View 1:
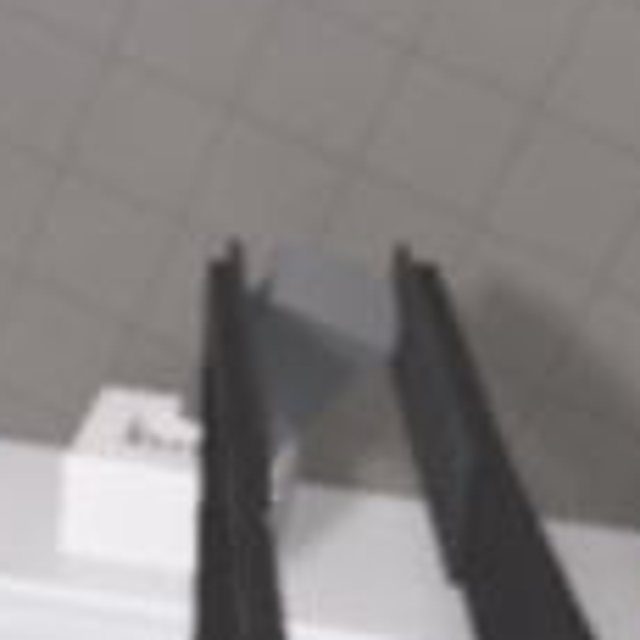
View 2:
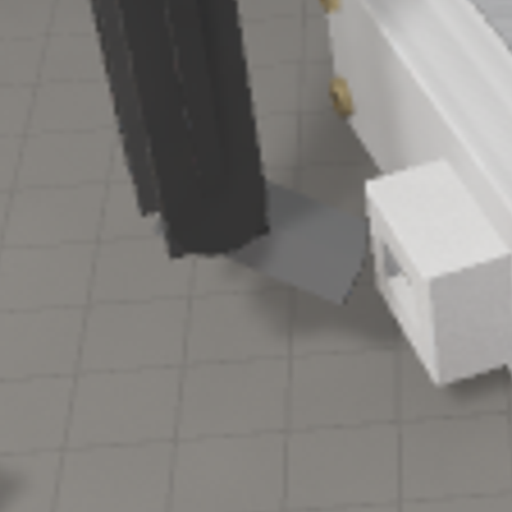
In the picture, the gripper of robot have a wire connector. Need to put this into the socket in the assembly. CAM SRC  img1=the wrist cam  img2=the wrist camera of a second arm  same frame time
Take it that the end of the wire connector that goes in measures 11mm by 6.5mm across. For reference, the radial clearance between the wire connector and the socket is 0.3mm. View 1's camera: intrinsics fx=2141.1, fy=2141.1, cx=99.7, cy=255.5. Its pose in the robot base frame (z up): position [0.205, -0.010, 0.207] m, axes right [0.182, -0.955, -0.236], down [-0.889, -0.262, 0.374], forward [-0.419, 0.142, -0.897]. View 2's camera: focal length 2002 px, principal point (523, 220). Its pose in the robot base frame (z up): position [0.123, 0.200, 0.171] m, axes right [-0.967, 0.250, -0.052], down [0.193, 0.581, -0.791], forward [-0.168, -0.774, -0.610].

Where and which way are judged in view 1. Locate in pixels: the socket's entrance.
(185, 434)

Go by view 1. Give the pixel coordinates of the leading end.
(231, 413)

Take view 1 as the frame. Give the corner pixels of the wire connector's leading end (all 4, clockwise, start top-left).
(189, 366), (286, 407), (274, 460), (175, 419)

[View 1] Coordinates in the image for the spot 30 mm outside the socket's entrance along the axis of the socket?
(200, 161)

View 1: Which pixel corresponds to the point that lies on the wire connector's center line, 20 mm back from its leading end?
(315, 321)

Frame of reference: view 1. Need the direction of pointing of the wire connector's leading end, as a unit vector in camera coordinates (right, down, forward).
[-0.35, 0.49, 0.80]

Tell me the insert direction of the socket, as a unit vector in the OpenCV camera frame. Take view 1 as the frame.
[-0.03, 0.92, 0.39]

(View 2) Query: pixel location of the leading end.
(357, 264)

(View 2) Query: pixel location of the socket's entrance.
(399, 283)

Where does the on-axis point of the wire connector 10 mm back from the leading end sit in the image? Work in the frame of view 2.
(283, 233)

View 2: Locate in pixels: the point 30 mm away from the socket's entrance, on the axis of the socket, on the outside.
(165, 356)

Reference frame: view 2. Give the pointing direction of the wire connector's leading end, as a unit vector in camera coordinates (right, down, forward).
[0.91, 0.38, 0.17]

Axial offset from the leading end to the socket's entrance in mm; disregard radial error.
3.7 mm

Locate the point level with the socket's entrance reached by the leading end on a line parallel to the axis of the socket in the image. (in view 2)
(385, 255)

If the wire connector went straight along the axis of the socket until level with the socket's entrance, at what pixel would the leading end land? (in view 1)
(229, 445)

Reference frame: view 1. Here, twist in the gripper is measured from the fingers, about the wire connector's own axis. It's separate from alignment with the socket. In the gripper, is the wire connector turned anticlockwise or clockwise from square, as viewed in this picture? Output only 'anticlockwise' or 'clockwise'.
clockwise

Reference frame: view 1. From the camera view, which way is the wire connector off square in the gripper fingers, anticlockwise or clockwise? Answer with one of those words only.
clockwise

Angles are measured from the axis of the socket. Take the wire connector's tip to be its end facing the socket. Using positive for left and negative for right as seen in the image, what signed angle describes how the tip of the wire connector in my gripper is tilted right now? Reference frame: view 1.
21°

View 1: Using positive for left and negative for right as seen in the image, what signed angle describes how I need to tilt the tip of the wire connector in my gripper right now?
-21°

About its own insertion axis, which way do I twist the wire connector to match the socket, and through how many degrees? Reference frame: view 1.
Clockwise, through 6 degrees.

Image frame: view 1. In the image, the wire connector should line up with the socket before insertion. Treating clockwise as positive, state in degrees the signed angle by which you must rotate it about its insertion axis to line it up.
+6°

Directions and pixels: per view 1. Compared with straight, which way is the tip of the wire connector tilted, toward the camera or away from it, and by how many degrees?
Away from the camera, 34°

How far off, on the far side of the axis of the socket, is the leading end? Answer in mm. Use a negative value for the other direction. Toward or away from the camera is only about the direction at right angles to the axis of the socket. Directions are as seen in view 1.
-1.8

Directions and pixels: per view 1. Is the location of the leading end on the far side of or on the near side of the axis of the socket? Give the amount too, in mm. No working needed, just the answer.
Near side, 1.8 mm

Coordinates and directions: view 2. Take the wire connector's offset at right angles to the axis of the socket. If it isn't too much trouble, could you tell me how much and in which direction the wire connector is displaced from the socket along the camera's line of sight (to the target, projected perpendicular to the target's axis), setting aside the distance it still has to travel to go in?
3.0 mm away from the camera
